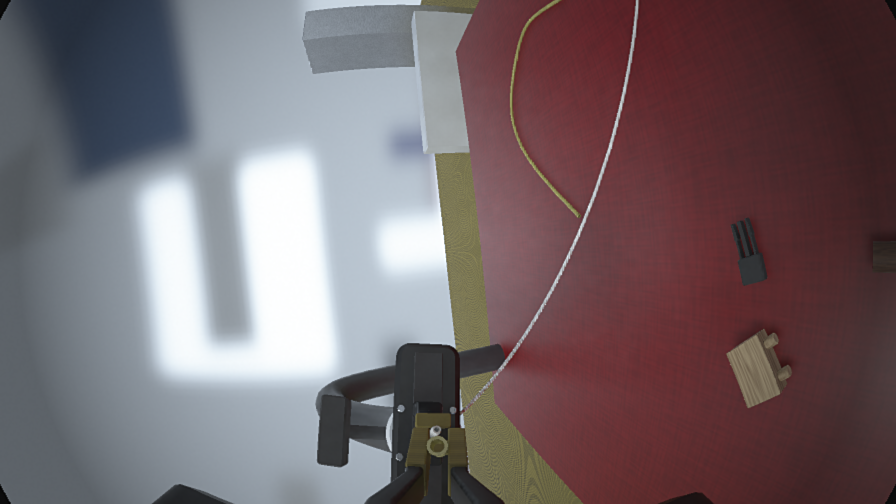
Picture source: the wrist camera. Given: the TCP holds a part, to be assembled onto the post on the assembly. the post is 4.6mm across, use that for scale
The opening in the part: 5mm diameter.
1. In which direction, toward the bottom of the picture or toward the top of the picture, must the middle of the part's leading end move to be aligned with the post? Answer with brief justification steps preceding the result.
Leading end at (439, 448), post at (436, 429)
Gap along the axis ≈ 4.3 mm
Pushed straight on, it lands at (438, 449)
Its miss has a component of 19.6 px toward the bottom of the picture
Scale that way ≈ 2.14 px/mm
Offset = 19.6 / 2.14 = 9.2 mm
So: up
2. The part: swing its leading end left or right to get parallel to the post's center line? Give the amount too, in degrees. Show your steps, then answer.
Leading end at (439, 448)
20 mm back along its center line: (437, 446)
If it were straight, that would be at (444, 447)
The difference has a component of 6.4 px left
At about 2.74 px/mm, that's 6.4 / 2.74 = 2.3 mm
Its rear end leans asin(2.3 / 20) = 7° that way, so its leading end points right
So: 7° left
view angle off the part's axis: 3°
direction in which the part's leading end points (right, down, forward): [0.01, 0.62, 0.78]
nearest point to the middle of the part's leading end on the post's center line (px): (437, 428)
